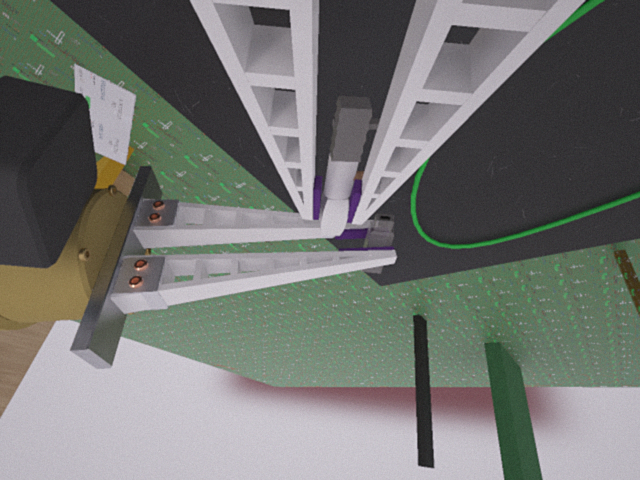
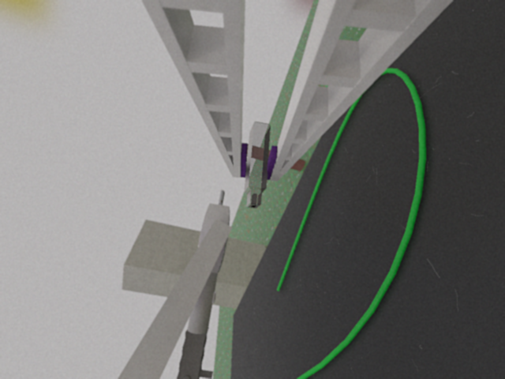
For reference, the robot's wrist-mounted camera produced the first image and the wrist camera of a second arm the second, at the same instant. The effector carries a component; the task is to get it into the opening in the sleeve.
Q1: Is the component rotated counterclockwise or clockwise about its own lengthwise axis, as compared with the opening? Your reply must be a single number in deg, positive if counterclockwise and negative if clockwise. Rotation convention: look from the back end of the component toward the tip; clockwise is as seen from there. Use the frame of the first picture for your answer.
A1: 9
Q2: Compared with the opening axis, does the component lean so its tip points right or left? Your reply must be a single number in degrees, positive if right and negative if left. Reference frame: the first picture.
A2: -3
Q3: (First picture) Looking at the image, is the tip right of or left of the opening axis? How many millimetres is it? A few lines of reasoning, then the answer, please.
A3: Tip at [328, 236], opening at [385, 217]
Gap along the axis ≈ 2.2 mm
Pushed straight in, it lands at [327, 240]
Its miss has a component of 51.0 px left
Scale that way ≈ 2.36 px/mm
Offset = 51.0 / 2.36 = 21.6 mm
So: 21.6 mm left
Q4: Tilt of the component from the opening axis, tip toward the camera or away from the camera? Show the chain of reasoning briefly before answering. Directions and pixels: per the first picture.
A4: If it were straight, the component would be seen about 39° from end-on
It's seen about 36° from end-on
Its back end leans 39 - 36 = 3° toward the camera, so its tip points away from the camera
So: Away
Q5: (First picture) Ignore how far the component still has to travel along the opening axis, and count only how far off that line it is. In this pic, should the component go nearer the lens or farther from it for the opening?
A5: Farther
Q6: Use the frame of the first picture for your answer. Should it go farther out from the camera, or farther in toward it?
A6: Farther out from the camera, 19.5 mm.
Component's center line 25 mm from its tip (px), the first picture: [336, 194]
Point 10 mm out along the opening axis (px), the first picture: [390, 201]
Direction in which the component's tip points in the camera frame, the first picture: [-0.10, 0.57, 0.81]
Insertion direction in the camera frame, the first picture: [-0.06, 0.62, 0.78]
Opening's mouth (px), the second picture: [253, 206]
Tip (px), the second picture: [222, 191]
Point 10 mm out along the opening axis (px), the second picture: [251, 229]
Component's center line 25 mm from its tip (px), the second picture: [209, 268]
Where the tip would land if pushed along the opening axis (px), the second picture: [223, 185]
